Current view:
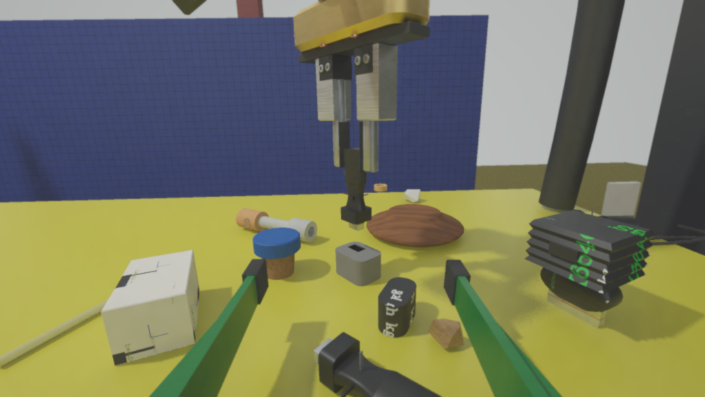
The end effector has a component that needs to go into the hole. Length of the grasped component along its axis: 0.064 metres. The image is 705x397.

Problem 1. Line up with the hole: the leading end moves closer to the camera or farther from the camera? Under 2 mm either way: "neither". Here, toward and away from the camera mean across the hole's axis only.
neither
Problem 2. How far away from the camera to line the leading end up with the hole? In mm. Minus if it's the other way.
0
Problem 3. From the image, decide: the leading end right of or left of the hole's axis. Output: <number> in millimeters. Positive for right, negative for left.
0
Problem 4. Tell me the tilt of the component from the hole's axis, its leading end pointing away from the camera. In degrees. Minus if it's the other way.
0.0
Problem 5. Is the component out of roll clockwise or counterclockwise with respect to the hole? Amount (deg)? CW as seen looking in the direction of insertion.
Can't tell exactly from this view: somewhere between 11.0 degrees clockwise and 22.0 degrees counterclockwise. I'd look again from closer, or from another side.
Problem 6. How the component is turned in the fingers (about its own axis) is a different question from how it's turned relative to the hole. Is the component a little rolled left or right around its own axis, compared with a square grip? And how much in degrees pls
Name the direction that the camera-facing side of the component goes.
Can't tell exactly from this view: somewhere between 15.0 degrees left and 18.0 degrees right. I'd look again from closer, or from another side.
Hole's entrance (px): (356, 247)
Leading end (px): (356, 228)
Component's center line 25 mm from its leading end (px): (355, 198)
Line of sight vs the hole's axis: 65.4 degrees
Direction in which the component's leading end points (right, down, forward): [0.02, 0.97, 0.25]
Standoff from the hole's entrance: 17 mm
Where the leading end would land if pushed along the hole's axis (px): (356, 247)
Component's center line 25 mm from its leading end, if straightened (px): (355, 198)
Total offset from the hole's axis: 0 mm
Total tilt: 0.0 degrees
